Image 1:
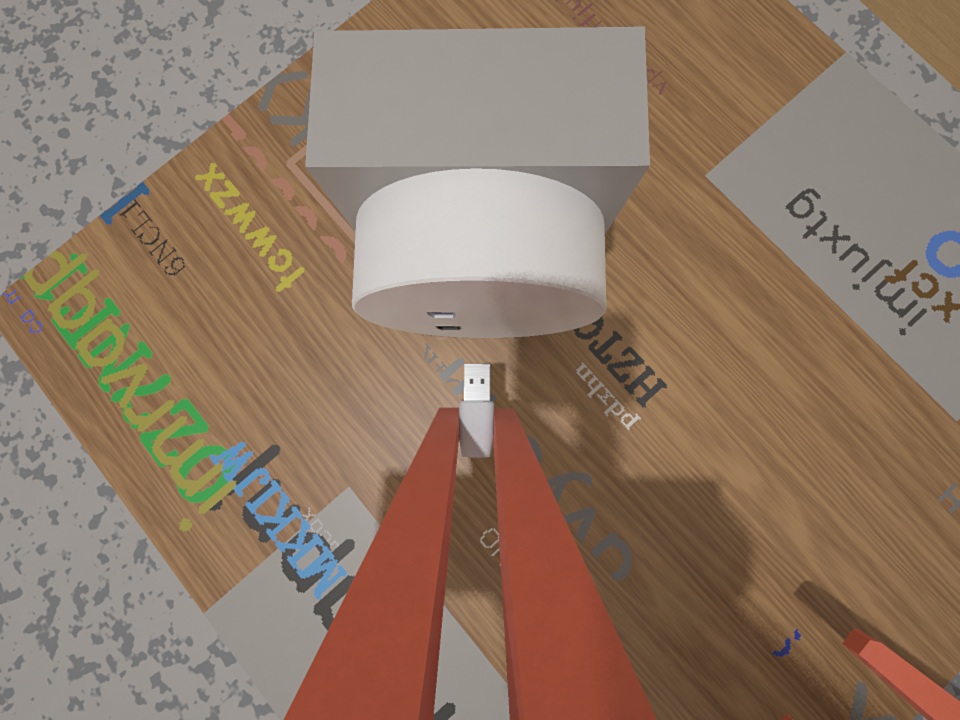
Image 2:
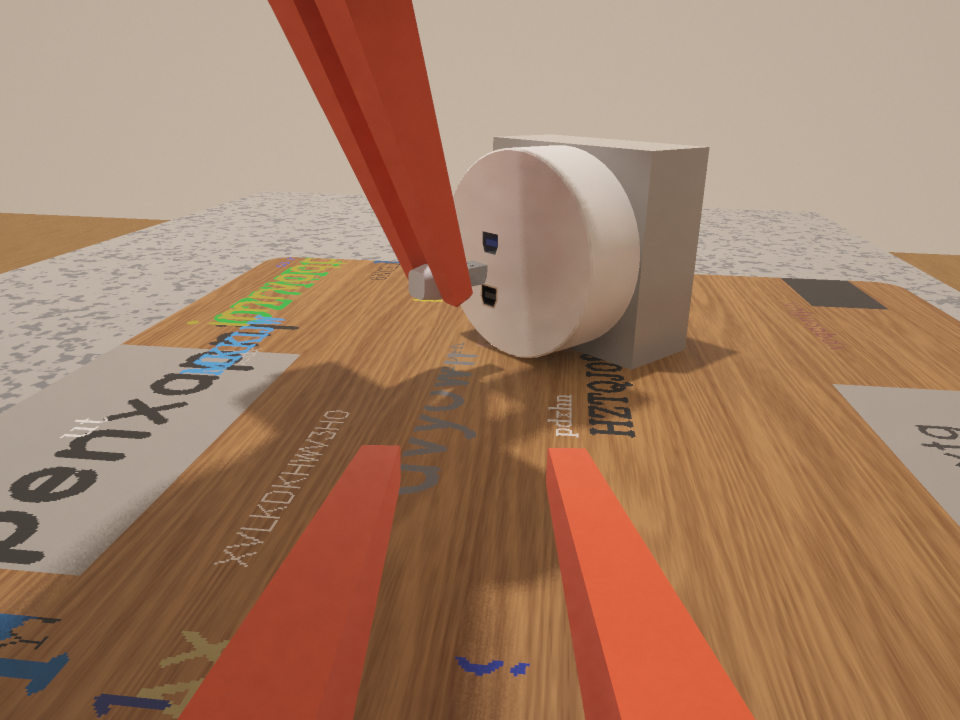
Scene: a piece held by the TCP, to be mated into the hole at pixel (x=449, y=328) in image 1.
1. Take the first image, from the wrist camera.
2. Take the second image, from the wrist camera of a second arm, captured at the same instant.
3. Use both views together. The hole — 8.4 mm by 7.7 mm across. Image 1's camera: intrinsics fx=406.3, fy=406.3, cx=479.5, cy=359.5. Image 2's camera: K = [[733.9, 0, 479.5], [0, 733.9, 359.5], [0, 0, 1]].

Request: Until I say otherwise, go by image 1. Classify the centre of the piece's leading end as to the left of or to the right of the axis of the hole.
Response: right

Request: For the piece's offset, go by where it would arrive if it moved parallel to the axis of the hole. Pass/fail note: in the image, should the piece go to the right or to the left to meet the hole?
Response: To the left

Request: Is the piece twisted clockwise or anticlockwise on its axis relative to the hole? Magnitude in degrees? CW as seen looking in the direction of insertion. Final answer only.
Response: clockwise, 2 deg

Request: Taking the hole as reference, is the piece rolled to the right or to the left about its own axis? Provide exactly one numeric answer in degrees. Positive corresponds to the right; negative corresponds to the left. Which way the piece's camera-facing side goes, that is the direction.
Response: 2

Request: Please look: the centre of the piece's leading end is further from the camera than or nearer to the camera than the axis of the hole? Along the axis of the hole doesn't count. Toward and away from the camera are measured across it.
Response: nearer

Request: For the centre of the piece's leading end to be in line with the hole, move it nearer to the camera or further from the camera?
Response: further
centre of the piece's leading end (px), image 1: (477, 364)
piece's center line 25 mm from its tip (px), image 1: (476, 442)
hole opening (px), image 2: (488, 296)
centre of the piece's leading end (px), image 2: (480, 272)
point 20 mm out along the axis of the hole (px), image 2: (449, 304)
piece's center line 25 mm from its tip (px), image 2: (425, 283)
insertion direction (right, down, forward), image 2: [0.75, -0.22, 0.63]
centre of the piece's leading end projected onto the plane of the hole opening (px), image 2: (509, 266)
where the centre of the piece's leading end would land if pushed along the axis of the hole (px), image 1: (477, 320)
